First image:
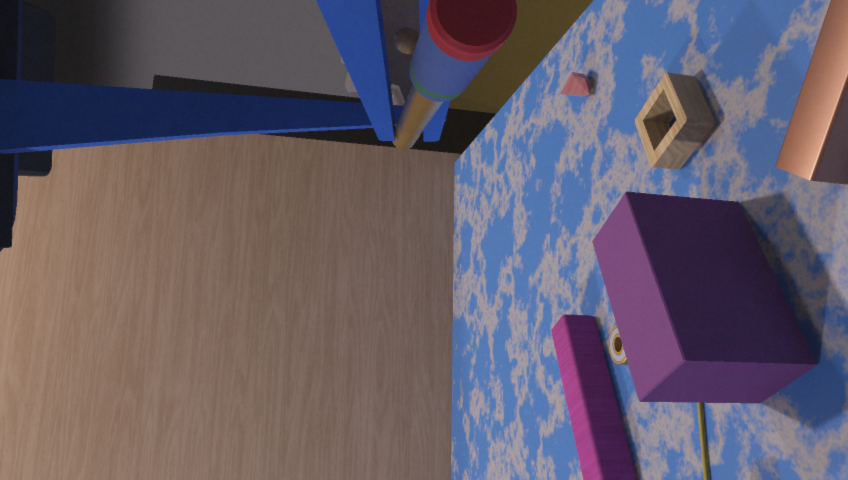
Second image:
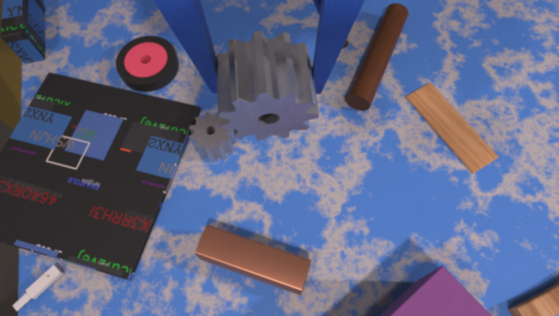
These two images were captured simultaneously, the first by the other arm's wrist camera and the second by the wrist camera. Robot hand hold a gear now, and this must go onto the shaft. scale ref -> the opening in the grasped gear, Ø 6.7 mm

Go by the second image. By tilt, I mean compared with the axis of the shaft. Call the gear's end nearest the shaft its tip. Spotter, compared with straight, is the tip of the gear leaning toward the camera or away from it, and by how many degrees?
Away from the camera, 3°
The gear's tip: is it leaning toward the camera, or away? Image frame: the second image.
away
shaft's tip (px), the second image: [339, 44]
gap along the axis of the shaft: 5.6 mm
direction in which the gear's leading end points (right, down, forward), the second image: [-0.09, -0.92, 0.38]
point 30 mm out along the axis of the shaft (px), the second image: [347, 129]
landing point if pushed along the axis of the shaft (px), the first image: [409, 33]
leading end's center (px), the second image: [263, 61]
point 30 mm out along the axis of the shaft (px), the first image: [395, 153]
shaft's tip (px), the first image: [403, 138]
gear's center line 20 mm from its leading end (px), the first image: [396, 66]
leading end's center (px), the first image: [407, 40]
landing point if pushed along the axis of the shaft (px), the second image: [263, 46]
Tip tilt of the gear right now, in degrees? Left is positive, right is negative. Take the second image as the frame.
+4°
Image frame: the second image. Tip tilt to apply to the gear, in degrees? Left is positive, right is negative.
-4°
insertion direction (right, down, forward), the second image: [-0.03, -0.95, 0.32]
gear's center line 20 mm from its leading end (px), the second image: [268, 116]
